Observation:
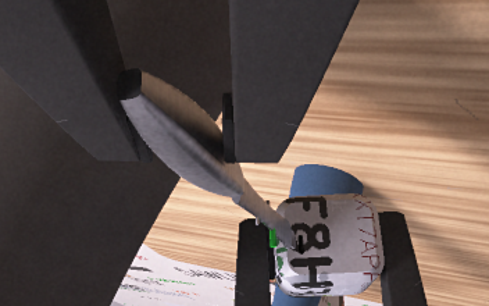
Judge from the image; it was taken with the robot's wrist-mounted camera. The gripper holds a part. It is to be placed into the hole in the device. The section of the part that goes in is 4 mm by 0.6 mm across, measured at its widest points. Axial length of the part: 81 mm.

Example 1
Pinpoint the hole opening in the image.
(301, 244)

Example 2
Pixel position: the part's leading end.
(294, 241)

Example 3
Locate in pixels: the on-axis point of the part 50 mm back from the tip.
(218, 169)

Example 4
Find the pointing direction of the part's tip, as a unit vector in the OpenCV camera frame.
[0.31, 0.35, 0.88]

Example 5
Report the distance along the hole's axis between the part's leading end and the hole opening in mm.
1.0 mm

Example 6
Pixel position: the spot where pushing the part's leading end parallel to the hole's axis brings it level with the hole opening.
(294, 243)

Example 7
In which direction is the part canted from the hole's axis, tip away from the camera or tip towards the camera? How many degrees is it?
away, 7°

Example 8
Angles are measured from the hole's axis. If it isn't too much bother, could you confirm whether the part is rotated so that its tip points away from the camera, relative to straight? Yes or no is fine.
Yes

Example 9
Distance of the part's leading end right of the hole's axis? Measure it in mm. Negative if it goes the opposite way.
-1.5

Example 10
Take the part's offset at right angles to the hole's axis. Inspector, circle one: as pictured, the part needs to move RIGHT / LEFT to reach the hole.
Right
